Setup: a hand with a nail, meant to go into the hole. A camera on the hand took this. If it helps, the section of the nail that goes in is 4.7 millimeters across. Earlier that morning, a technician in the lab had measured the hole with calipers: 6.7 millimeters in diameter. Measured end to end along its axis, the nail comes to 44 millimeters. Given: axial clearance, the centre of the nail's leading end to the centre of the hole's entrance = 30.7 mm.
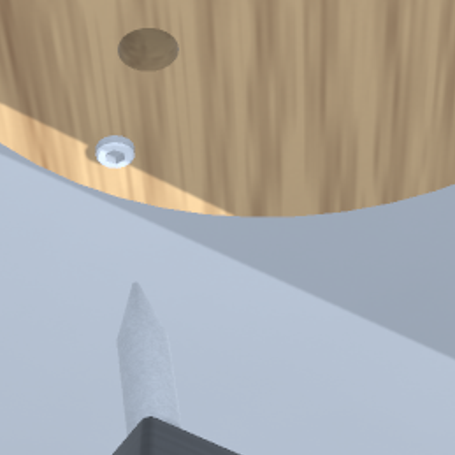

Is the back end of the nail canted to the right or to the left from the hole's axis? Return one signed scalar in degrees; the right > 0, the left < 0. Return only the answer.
5.0

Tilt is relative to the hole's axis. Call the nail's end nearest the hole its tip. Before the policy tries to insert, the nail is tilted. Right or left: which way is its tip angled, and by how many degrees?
Left, 5.0 degrees

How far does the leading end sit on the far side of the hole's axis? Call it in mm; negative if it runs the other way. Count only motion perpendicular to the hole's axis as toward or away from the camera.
0.8

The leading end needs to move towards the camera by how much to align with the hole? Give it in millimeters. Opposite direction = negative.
0.8

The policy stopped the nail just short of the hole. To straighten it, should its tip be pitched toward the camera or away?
Its tip should be pitched toward the camera.

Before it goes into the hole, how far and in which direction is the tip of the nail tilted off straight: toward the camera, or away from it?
9.2° away from the camera
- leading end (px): [135, 284]
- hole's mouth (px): [148, 49]
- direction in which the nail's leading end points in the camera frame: [-0.13, -0.58, 0.81]
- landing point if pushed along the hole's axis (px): [134, 55]
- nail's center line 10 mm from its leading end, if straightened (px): [136, 376]
